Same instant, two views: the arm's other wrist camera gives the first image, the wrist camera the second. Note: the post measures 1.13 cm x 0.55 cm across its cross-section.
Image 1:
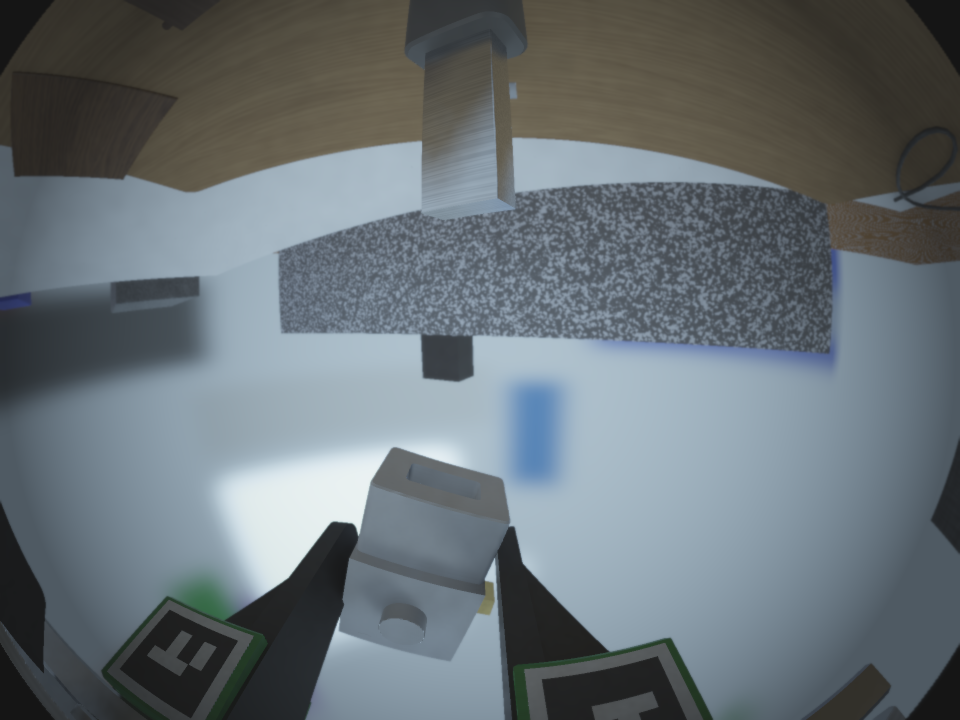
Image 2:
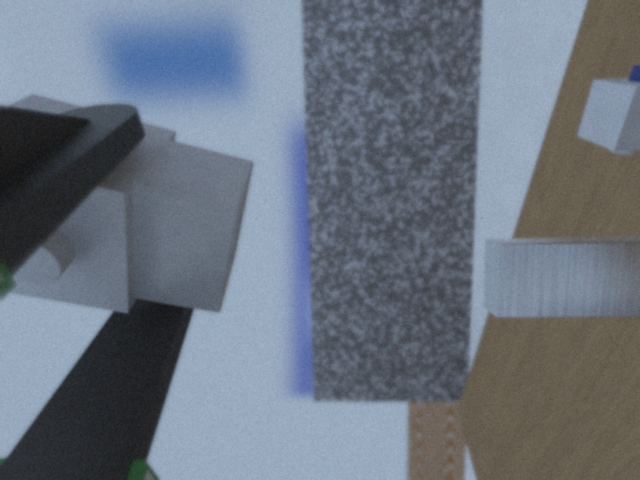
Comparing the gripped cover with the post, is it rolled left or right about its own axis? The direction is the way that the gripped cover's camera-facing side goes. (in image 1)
right
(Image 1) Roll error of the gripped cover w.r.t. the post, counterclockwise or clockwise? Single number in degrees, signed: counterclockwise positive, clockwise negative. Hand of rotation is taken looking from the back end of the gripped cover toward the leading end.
-29
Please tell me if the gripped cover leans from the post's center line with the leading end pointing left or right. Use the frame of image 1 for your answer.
right
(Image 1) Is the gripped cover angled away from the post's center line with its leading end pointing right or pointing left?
right
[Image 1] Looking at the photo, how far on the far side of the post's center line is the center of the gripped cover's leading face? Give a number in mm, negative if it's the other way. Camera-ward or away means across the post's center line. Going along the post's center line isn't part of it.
5.4
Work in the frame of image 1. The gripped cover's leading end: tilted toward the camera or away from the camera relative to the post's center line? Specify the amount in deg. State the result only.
away, 1°
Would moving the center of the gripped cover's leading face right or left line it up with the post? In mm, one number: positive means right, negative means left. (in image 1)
4.6
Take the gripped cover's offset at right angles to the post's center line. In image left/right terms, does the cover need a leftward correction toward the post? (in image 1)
No
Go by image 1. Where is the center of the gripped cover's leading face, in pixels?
(444, 481)
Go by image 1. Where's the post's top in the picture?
(467, 210)
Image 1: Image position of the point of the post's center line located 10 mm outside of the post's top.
(469, 285)
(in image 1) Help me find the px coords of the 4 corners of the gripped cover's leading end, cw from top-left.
(392, 444), (503, 477), (512, 523), (368, 482)
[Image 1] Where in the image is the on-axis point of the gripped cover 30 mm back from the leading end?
(406, 599)
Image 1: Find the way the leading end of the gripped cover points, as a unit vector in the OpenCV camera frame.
[0.30, -0.95, -0.11]
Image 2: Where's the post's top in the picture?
(491, 277)
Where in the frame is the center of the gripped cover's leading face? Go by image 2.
(237, 237)
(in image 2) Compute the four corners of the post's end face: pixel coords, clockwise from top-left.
(485, 239), (500, 243), (497, 317), (483, 306)
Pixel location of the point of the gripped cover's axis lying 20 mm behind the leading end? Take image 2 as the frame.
(108, 209)
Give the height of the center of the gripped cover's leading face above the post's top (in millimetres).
40.5 mm
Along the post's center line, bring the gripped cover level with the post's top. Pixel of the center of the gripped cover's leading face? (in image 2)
(487, 232)
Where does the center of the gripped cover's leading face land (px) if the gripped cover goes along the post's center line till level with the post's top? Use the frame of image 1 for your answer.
(434, 220)
